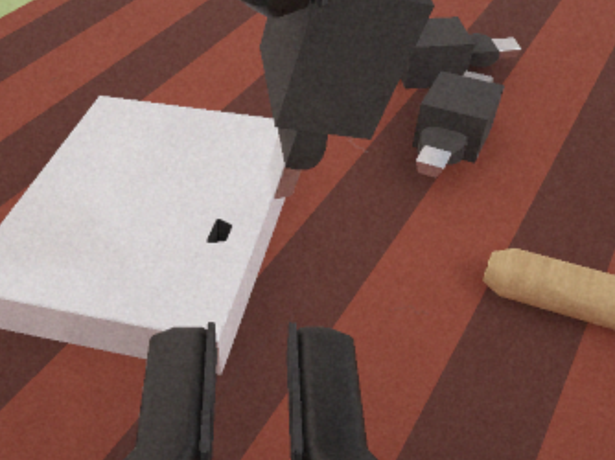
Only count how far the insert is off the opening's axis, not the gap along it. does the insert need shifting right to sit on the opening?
no

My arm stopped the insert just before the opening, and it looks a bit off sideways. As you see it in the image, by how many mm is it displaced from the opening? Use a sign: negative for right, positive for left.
-10.5 mm

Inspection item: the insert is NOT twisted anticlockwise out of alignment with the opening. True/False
False

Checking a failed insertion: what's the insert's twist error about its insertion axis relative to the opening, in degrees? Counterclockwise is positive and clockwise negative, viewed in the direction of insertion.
22°

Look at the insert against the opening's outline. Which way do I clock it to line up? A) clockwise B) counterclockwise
A

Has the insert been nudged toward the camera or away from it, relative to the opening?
Toward it

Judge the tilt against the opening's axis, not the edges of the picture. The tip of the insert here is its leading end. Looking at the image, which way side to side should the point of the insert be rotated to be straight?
Right

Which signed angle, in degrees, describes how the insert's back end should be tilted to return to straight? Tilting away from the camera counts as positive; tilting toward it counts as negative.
+5°

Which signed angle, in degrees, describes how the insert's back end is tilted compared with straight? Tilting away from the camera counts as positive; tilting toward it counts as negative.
-5°
